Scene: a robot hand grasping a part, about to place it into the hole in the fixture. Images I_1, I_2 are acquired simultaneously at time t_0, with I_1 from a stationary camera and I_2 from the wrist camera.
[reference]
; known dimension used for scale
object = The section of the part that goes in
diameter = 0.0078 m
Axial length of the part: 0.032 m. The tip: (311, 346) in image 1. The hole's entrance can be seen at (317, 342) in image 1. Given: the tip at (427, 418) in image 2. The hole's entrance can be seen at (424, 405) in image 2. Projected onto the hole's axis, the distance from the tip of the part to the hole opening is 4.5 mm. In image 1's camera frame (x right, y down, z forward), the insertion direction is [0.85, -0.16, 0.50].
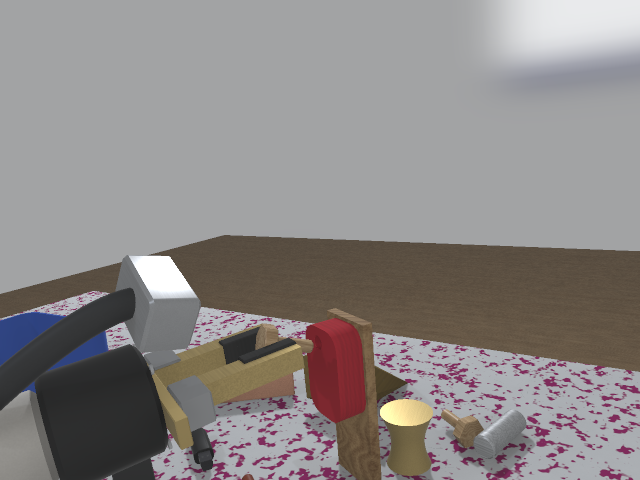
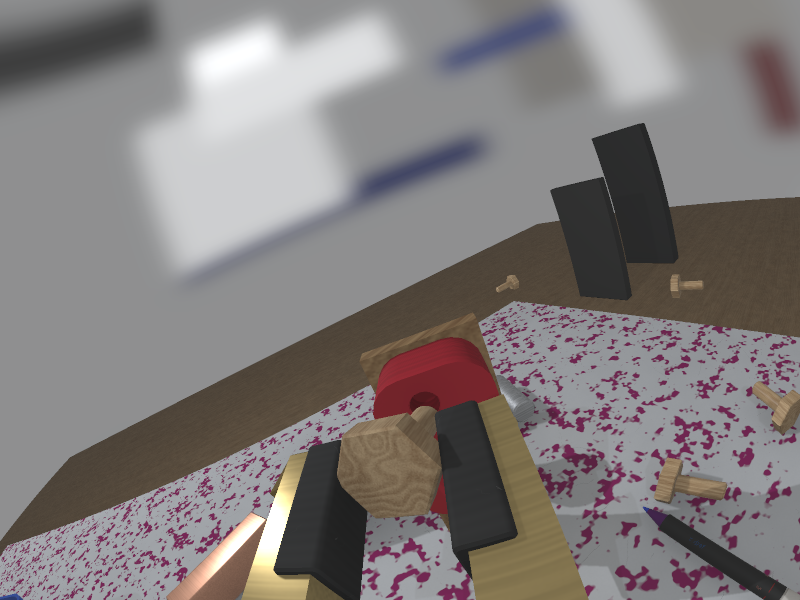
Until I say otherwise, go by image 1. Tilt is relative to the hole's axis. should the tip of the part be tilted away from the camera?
yes

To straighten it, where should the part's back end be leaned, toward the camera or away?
It should be leaned toward the camera.

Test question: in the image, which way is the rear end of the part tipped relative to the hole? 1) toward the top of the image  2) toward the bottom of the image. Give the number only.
1

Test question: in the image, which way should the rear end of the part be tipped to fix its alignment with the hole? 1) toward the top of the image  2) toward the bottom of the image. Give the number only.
2
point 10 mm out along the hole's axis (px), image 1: (303, 347)
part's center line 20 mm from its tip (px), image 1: (279, 343)
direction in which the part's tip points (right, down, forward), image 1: [0.91, 0.17, 0.37]
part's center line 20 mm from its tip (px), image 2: (404, 450)
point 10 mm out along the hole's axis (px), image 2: (426, 426)
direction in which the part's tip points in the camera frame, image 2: [0.31, -0.02, 0.95]
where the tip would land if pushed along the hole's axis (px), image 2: (426, 409)
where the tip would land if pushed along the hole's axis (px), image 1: (318, 344)

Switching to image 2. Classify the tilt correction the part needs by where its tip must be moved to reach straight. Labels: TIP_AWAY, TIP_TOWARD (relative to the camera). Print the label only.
TIP_TOWARD

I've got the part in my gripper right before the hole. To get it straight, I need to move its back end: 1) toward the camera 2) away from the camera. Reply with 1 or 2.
2
